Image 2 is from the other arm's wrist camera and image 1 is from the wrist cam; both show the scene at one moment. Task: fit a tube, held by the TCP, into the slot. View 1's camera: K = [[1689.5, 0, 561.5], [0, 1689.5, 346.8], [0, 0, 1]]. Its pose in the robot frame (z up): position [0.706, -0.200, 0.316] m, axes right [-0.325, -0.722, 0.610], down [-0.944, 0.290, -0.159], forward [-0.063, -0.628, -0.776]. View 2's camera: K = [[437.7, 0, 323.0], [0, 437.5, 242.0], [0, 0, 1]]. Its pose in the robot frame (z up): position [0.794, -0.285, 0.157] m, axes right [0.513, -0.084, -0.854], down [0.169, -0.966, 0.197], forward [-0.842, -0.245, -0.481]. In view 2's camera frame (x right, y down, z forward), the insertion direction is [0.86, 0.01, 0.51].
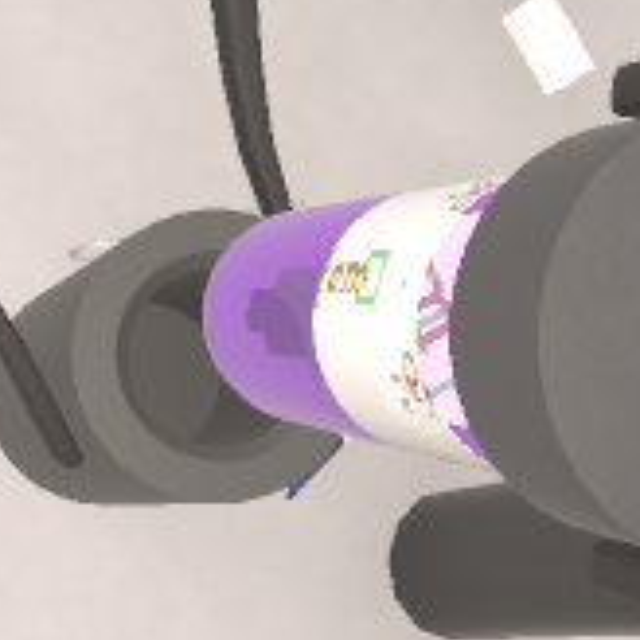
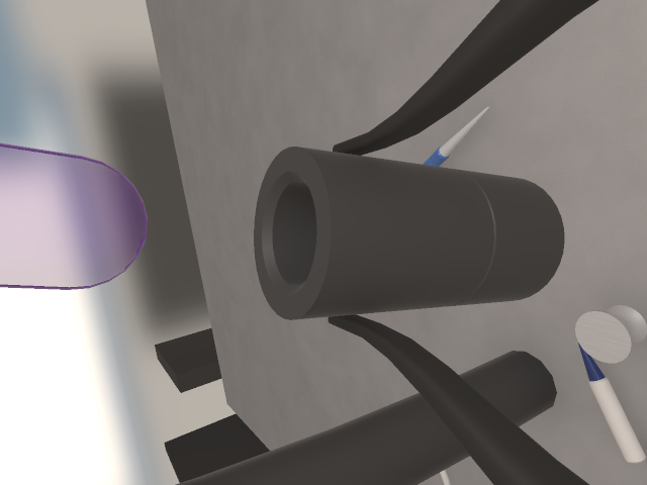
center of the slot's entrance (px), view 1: (223, 355)
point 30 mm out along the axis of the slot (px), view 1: (293, 334)
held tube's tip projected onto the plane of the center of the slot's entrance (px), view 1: (214, 337)

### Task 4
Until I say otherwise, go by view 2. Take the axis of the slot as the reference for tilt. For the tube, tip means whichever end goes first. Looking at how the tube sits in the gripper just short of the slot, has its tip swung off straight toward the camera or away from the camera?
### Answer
Its tip has swung 5° toward the camera.

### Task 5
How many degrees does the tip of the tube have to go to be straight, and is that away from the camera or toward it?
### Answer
5°, away from the camera
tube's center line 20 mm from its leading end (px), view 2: (16, 217)
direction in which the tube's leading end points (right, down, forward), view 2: [0.90, 0.09, 0.43]
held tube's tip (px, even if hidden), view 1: (283, 314)
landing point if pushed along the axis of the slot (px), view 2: (291, 233)
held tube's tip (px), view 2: (146, 229)
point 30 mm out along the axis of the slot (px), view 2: (144, 229)

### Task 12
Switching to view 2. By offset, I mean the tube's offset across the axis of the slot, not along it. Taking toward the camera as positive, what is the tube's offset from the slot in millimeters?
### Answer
2.6 mm
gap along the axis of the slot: 30.0 mm
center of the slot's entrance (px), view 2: (286, 233)
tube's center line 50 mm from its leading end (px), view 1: (439, 321)

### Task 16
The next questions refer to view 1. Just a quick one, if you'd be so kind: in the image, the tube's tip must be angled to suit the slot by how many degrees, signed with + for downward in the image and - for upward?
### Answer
+6°
